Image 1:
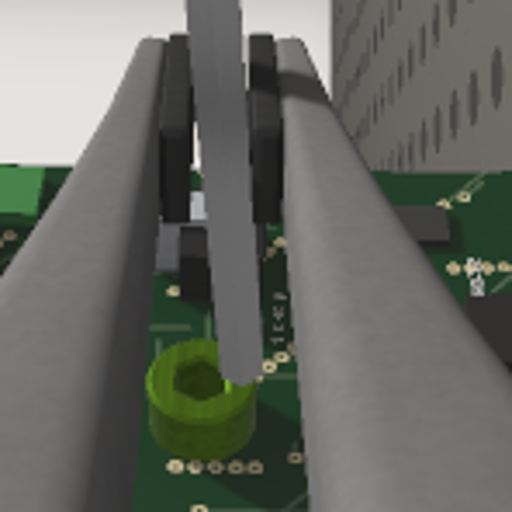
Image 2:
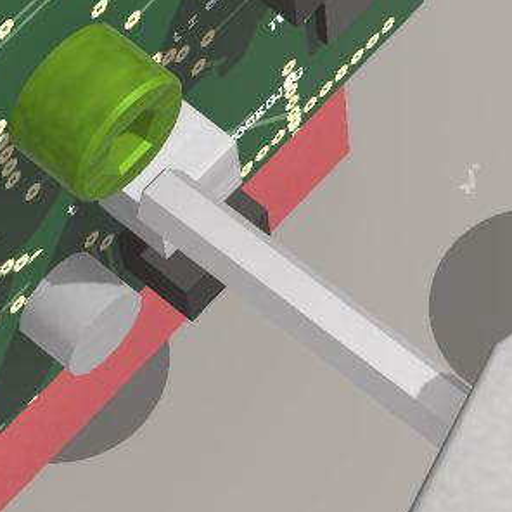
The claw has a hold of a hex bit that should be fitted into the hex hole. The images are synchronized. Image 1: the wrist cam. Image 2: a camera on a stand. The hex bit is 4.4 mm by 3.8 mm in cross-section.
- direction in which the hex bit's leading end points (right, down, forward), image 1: [0.06, 0.83, 0.55]
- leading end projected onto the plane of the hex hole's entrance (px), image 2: [133, 173]
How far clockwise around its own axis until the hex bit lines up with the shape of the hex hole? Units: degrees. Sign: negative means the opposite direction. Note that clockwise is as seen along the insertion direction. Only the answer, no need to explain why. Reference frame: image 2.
1.5
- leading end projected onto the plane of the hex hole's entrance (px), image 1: [242, 383]
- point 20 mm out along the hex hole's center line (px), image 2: [366, 325]
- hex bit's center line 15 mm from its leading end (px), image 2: [327, 321]
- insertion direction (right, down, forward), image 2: [-0.76, -0.58, 0.29]
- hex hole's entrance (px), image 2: [133, 142]
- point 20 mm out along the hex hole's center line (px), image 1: [199, 222]
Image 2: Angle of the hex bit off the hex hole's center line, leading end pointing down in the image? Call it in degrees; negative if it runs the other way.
1.0
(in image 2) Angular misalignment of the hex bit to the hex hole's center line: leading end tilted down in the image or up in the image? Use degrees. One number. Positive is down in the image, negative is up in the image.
1.0
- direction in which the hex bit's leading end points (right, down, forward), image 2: [-0.76, -0.55, 0.35]
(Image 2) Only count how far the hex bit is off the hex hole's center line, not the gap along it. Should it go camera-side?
Yes.
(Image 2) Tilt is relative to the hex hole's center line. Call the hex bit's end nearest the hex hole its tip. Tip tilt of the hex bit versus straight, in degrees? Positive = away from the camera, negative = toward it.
+3.4°
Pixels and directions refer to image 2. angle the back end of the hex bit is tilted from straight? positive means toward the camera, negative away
+3.4°
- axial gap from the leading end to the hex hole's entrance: 2 mm
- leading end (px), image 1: [242, 369]
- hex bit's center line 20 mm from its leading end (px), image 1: [229, 209]
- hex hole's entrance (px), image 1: [201, 378]
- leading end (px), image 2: [156, 191]
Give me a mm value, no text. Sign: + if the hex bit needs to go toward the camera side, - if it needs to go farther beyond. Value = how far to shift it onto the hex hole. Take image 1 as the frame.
-1
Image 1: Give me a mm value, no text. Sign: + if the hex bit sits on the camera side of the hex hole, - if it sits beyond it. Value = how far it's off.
1
